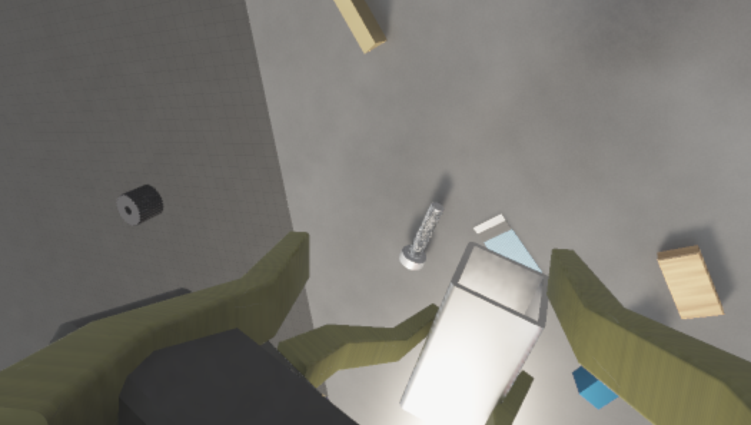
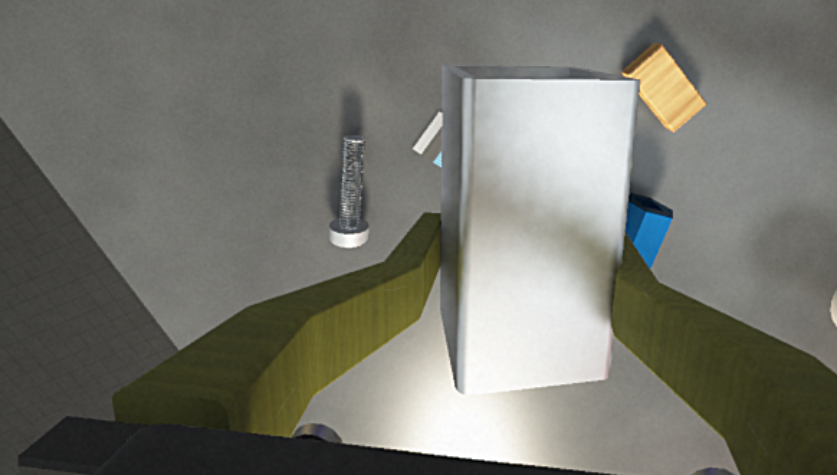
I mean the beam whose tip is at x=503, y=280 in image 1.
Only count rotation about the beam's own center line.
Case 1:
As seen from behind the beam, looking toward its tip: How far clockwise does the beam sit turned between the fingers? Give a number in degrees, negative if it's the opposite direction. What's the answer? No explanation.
17
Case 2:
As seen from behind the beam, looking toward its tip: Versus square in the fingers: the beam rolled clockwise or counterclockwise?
Clockwise
